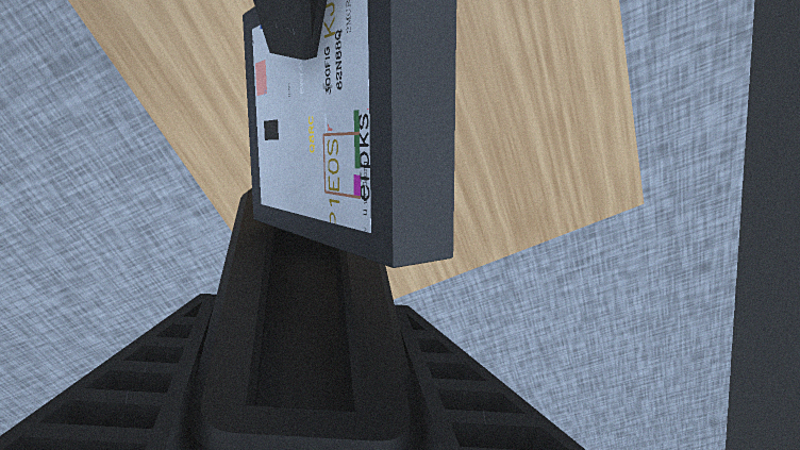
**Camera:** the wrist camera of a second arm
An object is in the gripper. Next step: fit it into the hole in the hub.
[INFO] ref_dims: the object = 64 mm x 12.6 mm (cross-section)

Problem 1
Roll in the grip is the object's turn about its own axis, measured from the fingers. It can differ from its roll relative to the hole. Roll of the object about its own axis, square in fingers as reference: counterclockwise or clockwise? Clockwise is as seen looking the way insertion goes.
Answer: Clockwise

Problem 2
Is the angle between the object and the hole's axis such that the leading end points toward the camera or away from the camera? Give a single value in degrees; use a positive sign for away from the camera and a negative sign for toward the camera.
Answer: -20

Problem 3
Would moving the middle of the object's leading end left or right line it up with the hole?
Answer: Left

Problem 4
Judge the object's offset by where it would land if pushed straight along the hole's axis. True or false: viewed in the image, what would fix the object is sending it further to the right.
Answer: False

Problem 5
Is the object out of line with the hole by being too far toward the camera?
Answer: No

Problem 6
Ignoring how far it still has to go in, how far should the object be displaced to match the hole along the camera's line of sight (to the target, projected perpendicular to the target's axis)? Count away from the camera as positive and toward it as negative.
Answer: -2.7 mm

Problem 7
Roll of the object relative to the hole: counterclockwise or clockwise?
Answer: Counterclockwise
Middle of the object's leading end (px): (331, 235)
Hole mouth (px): (306, 284)
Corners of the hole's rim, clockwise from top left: (275, 211), (337, 215), (356, 405), (254, 399)
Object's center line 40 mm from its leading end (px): (325, 46)
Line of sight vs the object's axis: 79°
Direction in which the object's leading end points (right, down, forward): [0.04, 0.98, 0.18]
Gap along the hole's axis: 12.2 mm
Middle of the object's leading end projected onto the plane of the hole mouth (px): (326, 280)
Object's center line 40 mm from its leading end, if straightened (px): (351, 48)
